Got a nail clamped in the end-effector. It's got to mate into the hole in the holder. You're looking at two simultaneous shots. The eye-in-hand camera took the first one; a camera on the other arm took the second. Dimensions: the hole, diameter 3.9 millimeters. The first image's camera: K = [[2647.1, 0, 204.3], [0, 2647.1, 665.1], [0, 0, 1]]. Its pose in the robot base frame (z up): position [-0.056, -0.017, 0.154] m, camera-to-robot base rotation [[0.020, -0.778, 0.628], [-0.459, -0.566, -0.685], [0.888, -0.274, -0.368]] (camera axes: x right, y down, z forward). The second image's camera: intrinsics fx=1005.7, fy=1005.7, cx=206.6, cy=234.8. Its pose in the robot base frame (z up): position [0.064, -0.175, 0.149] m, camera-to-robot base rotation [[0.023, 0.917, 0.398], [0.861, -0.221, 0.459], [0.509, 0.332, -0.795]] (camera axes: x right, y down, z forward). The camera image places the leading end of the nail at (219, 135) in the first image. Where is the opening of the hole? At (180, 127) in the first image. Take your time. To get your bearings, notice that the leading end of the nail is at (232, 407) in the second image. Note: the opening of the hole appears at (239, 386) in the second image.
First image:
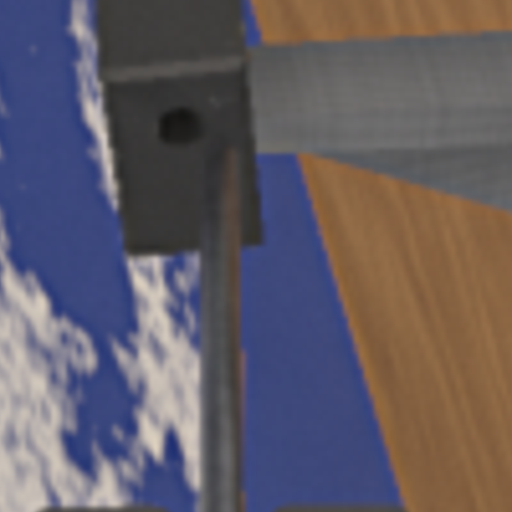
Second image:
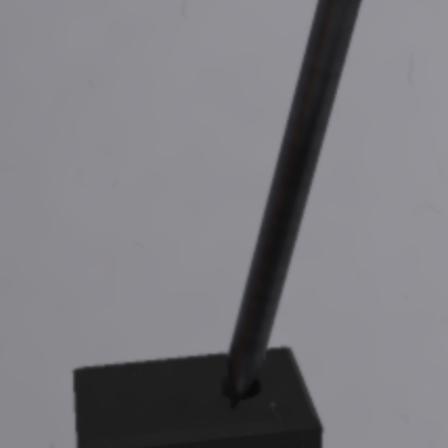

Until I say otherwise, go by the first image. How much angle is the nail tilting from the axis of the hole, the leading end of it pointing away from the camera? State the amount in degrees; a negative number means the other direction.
13
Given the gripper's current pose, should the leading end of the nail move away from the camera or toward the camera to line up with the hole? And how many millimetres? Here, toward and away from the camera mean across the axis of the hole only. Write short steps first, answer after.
The first image: leading end at (219, 135), hole at (180, 127)
The second image: leading end at (232, 407), hole at (239, 386)
Let g be the gap along the axis, d the offset away from the first image's camera, and s the offset to the right in the first image
s ≈ 3.0 mm
In the first image it looks 0.9 mm out along the axis: 0.64 g + 0.77 d - 0.01 s = 0.9
In the second image it looks -1.7 mm out along the axis: 0.81 g - 0.08 d - 0.58 s = -1.7
Solving: g = 0.2 mm, d = 1.1 mm
Answer: toward, 1.1 mm
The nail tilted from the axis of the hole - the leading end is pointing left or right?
right
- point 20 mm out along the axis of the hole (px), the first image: (191, 301)
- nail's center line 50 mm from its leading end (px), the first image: (221, 485)
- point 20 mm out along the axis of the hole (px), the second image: (238, 171)
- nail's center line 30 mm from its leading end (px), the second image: (324, 56)
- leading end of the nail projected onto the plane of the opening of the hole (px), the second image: (232, 408)
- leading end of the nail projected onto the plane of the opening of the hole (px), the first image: (219, 134)
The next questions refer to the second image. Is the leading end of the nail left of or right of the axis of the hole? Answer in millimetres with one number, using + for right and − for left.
-0.6
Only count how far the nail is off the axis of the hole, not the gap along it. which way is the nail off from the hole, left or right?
left
